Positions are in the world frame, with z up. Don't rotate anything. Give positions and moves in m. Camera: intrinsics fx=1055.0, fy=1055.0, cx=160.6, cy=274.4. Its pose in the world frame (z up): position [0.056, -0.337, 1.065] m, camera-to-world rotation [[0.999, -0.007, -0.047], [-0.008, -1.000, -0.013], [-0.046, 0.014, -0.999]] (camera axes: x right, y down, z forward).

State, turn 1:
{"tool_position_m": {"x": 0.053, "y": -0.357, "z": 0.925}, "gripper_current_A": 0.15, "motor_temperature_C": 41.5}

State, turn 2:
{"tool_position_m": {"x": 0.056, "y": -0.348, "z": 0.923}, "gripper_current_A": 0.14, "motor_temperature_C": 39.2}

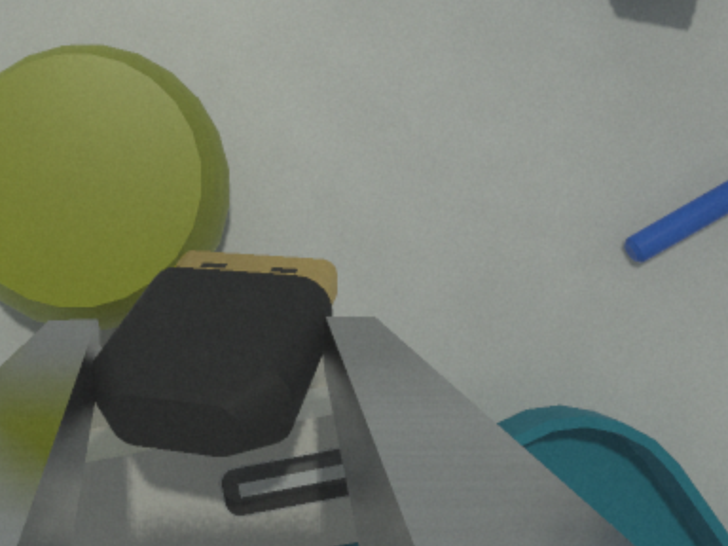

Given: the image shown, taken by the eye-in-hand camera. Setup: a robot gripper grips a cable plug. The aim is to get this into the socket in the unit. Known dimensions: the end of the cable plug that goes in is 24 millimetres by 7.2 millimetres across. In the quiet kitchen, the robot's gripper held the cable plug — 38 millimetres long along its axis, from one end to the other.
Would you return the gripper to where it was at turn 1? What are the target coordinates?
{"x": 0.053, "y": -0.357, "z": 0.925}
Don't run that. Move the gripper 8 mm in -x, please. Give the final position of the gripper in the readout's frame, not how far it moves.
{"x": 0.048, "y": -0.348, "z": 0.923}
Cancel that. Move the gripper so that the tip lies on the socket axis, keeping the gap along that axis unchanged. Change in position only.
{"x": 0.007, "y": -0.033, "z": 0.000}
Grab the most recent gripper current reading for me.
0.14 A
